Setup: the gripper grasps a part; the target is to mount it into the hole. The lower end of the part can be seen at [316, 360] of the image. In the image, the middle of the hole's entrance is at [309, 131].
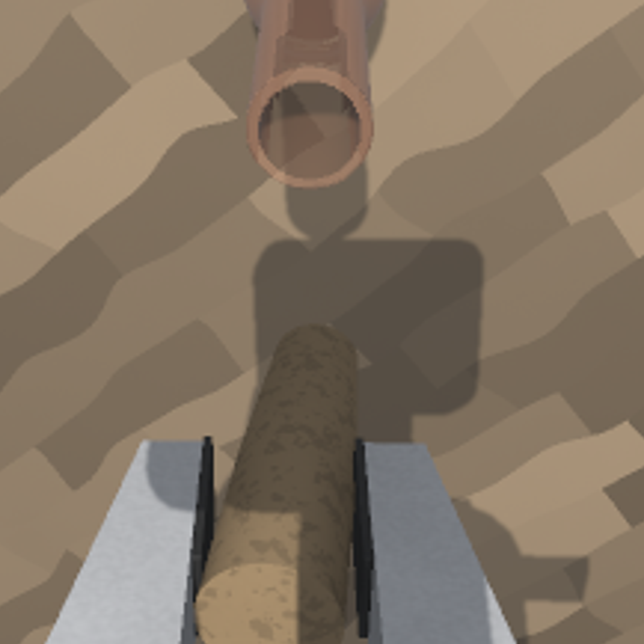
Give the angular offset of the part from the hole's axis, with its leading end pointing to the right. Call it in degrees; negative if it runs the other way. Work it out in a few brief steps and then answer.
Leading end at [316, 360]
30 mm back along its center line: [288, 514]
If it were straight, that would be at [314, 522]
The difference has a component of 26.1 px to the left
At about 9.95 px/mm, that's 26.1 / 9.95 = 2.6 mm
Its tail end leans asin(2.6 / 30) = 5° that way, so its leading end points to the right
Final answer: 5
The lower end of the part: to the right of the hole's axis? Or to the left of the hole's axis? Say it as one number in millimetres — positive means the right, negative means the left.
1.4
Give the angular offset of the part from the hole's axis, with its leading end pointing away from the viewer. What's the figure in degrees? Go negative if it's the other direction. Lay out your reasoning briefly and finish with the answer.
Leading end at [316, 360]
30 mm back along its center line: [288, 514]
If it were straight, that would be at [314, 522]
The difference has a component of 6.7 px toward the viewer
At about 7.56 px/mm, that's 6.7 / 7.56 = 0.9 mm
Its tail end leans asin(0.9 / 30) = 2° that way, so its leading end points away from the viewer
Final answer: 2
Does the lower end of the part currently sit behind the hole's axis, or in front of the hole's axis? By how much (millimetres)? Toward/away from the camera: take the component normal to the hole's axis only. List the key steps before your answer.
Leading end at [316, 360], hole at [309, 131]
Gap along the axis ≈ 24.7 mm
Pushed straight in, it lands at [317, 263]
Its miss has a component of 131.4 px away from the viewer
Scale that way ≈ 6.9 px/mm
Offset = 131.4 / 6.9 = 19.0 mm
Final answer: 19.0 mm behind
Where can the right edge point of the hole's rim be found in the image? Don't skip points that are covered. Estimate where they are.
[360, 132]
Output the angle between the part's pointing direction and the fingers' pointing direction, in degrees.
6
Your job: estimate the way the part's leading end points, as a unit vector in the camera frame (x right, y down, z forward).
[0.13, -0.56, 0.82]
